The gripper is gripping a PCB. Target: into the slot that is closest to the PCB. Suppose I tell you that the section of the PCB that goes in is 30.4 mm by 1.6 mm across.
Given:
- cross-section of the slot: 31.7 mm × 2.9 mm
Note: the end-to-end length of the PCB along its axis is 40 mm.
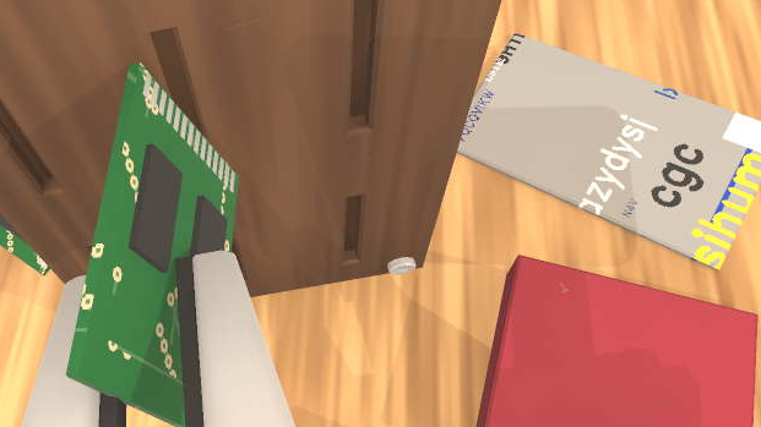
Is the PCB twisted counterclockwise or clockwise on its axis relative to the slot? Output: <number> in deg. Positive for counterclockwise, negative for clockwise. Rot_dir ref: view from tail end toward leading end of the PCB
18

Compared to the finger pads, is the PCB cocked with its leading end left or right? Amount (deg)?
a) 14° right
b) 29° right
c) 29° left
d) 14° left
a

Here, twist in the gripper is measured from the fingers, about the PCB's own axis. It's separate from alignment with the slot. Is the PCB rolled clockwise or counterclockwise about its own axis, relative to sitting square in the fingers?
counterclockwise

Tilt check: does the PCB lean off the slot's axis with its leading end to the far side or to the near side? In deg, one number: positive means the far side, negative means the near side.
0

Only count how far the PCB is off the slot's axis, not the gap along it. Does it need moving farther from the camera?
No.

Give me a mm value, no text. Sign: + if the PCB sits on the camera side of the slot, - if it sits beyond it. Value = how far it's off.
-2.4

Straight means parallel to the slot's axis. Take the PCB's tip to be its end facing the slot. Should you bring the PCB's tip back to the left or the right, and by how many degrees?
The left, 14°

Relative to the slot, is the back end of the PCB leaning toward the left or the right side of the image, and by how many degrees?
Toward the left side, 14 degrees

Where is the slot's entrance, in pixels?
[184, 107]

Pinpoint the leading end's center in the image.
[190, 125]

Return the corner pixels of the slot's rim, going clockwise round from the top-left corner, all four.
[149, 36], [172, 30], [210, 161], [192, 164]

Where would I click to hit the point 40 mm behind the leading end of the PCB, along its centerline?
[148, 408]

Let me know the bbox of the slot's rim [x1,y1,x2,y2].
[149, 30, 210, 164]

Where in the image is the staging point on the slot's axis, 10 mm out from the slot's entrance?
[193, 166]

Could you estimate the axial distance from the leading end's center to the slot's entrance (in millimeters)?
1.6 mm

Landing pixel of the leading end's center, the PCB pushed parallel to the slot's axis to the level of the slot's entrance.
[188, 116]

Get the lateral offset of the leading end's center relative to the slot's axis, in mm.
2.4 mm
